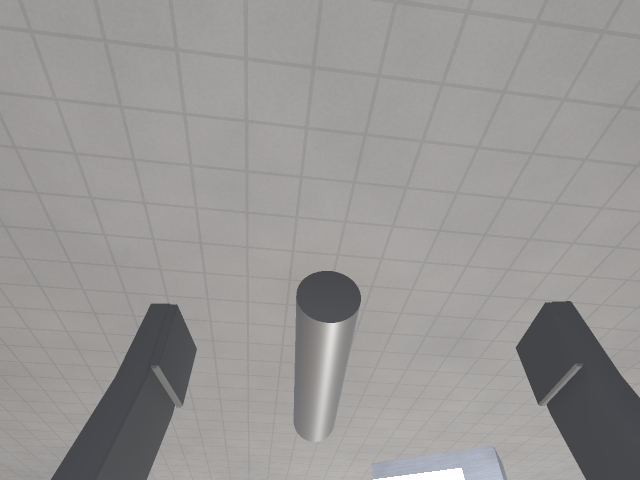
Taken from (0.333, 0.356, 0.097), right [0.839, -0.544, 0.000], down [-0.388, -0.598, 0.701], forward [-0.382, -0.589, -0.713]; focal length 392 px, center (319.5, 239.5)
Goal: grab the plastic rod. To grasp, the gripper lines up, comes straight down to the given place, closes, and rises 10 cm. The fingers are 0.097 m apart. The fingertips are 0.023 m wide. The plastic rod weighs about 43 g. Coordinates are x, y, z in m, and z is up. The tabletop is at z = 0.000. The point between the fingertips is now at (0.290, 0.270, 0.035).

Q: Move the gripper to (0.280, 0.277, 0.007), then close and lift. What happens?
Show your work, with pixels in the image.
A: Open fingertips: (172, 254) and (460, 253)
Their height above the table: 0.007 m
Way in: clear.
Between the pads: nothing. They close 0.004 m to the side of it.
Answer: The fingers miss it, and close on air.
